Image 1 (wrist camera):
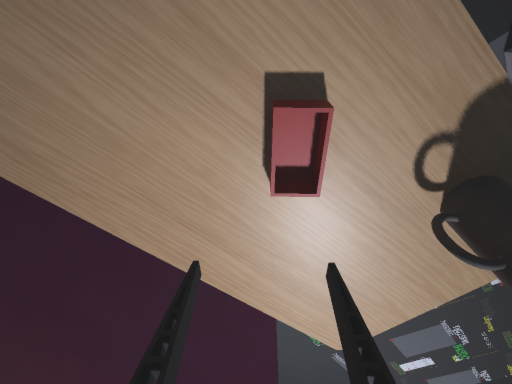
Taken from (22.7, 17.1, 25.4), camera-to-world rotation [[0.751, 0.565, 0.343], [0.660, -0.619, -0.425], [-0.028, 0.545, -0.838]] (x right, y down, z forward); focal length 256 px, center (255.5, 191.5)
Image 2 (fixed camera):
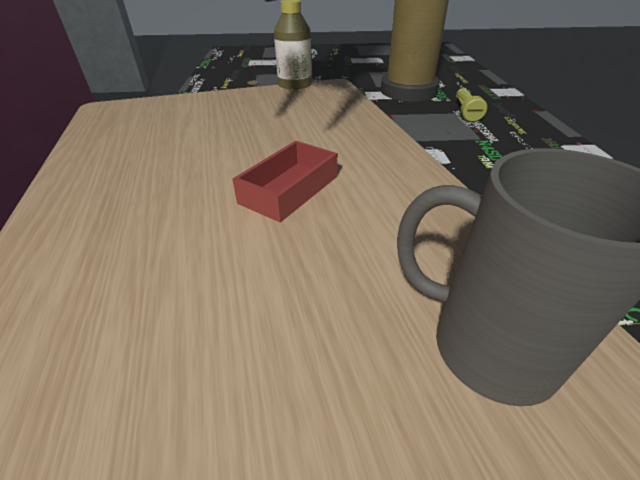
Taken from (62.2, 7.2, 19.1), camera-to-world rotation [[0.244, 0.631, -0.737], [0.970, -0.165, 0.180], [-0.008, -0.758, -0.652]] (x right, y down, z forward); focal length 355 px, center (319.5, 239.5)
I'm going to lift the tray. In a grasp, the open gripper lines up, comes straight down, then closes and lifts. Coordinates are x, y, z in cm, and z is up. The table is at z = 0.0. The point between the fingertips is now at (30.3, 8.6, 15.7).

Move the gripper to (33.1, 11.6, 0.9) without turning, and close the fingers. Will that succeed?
Yes.

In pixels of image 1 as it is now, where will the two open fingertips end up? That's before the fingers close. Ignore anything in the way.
(268, 152) and (337, 152)

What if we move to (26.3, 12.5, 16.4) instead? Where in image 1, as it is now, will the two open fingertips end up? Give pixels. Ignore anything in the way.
(171, 190) and (340, 191)

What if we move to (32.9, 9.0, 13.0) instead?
(243, 249) and (348, 251)

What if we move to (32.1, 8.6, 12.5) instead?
(230, 242) and (334, 244)

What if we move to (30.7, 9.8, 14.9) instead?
(220, 248) and (344, 250)
